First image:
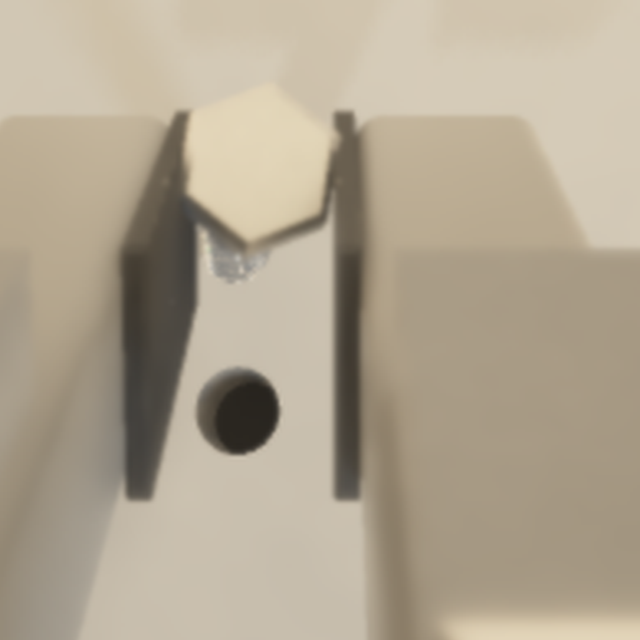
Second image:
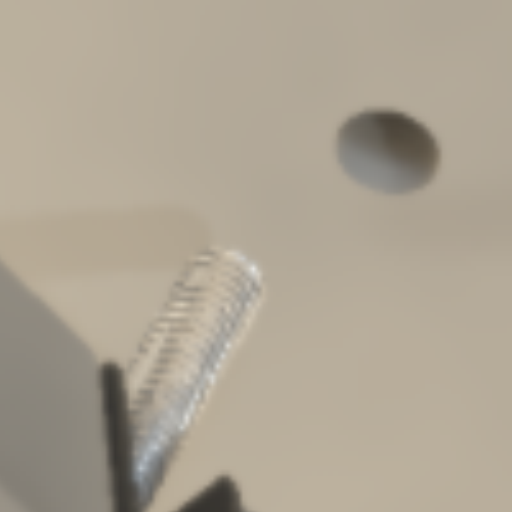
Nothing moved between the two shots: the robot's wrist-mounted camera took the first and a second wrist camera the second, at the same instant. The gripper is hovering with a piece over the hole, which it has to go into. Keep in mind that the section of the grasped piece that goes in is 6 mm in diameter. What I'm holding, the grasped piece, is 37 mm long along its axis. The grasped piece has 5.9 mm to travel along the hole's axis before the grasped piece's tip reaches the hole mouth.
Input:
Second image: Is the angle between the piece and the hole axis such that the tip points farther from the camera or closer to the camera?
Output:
farther
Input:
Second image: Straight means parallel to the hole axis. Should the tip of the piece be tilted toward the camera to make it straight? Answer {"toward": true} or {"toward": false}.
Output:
{"toward": true}
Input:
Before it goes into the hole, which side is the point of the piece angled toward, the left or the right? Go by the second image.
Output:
It's angled toward the right.
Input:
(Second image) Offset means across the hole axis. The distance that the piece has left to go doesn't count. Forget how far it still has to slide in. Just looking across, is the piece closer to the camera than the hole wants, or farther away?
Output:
farther away
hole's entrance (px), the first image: [237, 410]
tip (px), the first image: [234, 247]
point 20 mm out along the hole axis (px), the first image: [221, 399]
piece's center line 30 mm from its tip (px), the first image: [253, 184]
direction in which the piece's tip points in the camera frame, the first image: [-0.10, 0.31, 0.94]
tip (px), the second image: [226, 280]
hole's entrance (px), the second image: [387, 152]
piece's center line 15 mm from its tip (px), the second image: [150, 413]
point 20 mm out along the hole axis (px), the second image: [311, 353]
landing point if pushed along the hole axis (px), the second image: [249, 225]
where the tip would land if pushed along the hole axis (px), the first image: [238, 257]
